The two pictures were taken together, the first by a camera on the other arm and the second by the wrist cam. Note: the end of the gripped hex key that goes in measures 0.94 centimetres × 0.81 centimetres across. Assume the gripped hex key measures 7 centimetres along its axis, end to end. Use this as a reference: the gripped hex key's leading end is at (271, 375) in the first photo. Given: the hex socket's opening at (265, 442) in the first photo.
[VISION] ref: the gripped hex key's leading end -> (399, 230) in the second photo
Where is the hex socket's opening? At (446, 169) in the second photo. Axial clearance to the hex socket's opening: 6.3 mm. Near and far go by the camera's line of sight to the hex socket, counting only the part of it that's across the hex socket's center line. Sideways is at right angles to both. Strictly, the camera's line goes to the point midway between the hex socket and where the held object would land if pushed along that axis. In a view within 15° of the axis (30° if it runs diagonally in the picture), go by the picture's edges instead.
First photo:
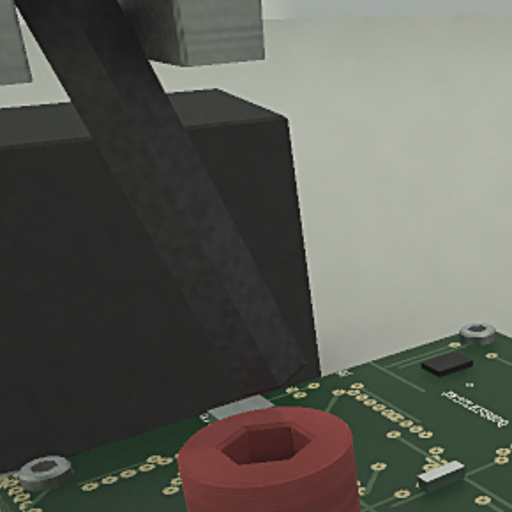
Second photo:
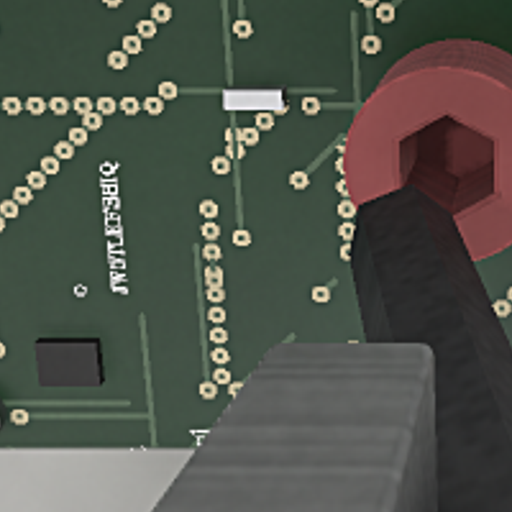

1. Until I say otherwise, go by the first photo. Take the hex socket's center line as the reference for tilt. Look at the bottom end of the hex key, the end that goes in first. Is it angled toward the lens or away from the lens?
away
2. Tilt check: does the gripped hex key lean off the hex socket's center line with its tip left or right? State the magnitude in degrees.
Right, 18 degrees
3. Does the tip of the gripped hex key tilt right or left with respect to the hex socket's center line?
Right
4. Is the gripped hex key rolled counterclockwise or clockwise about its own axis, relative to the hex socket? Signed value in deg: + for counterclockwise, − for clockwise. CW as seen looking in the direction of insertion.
-14
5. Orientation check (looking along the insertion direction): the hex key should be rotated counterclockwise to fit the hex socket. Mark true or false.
True
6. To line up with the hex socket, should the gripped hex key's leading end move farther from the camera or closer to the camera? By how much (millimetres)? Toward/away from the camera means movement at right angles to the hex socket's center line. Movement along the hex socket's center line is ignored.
Closer, 4 mm
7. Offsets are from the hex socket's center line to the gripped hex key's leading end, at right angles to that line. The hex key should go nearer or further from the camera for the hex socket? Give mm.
Nearer, 4 mm.
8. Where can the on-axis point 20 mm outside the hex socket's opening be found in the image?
(239, 276)
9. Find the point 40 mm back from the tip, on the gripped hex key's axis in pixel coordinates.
(85, 38)
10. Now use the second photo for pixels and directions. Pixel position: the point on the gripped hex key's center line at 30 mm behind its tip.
(473, 461)
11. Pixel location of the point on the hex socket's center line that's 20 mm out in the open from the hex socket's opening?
(413, 264)
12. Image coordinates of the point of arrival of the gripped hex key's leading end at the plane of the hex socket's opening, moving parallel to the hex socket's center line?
(410, 203)
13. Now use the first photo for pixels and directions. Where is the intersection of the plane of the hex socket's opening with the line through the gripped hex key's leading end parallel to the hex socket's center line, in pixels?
(279, 423)
